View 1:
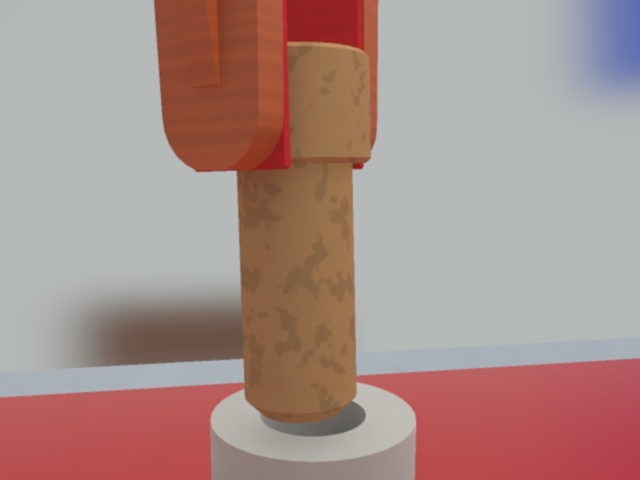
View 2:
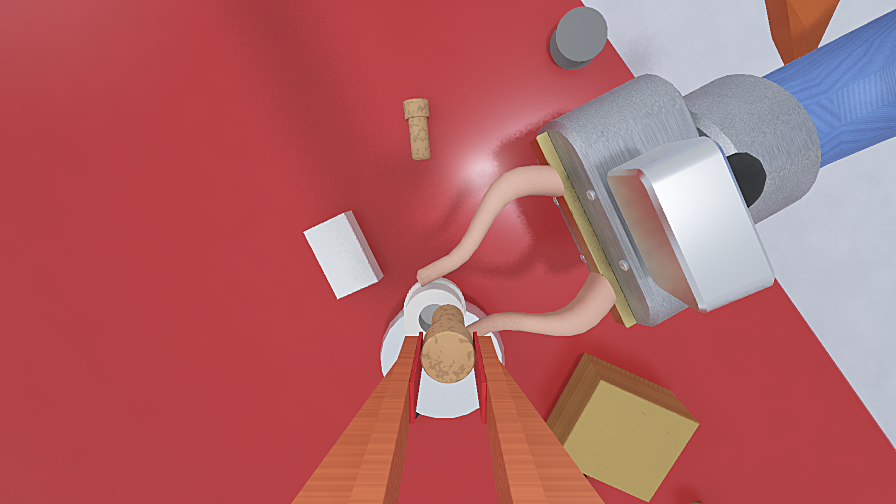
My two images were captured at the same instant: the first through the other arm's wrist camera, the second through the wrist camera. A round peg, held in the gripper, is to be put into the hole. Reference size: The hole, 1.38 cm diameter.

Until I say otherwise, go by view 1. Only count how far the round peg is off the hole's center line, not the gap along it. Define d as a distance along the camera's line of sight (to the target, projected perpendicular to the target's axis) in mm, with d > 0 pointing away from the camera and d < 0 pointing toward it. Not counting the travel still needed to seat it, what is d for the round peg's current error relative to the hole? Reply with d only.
-5.7
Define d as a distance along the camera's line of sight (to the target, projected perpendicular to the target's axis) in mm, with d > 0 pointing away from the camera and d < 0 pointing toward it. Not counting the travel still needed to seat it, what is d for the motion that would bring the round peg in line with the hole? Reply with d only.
5.7
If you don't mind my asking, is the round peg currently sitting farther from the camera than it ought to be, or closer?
closer
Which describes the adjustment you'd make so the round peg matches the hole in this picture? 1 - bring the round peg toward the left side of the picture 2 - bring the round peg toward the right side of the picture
2
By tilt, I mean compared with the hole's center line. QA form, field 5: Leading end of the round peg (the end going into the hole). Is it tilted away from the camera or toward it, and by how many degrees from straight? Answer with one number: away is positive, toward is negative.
-2°
